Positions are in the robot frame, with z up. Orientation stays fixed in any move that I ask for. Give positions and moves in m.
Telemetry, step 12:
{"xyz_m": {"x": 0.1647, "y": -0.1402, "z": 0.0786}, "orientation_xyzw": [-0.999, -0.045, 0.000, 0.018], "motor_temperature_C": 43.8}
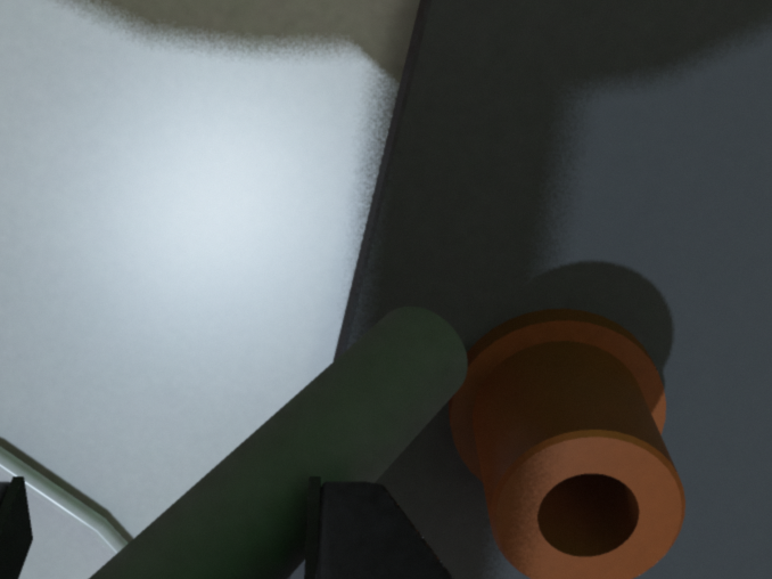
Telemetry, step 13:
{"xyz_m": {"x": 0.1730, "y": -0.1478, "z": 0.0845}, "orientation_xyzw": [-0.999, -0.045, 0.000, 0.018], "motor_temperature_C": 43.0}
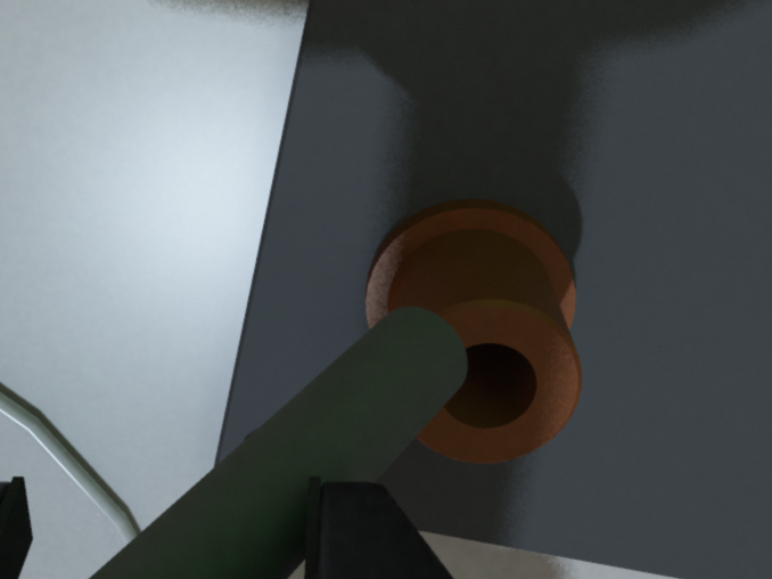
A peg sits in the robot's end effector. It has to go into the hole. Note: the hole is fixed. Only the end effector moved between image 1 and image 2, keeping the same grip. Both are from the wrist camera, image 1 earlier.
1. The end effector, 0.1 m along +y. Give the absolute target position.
{"x": 0.1730, "y": -0.0478, "z": 0.0845}
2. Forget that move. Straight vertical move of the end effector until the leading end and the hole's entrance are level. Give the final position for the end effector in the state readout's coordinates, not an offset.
{"x": 0.1730, "y": -0.1478, "z": 0.0738}
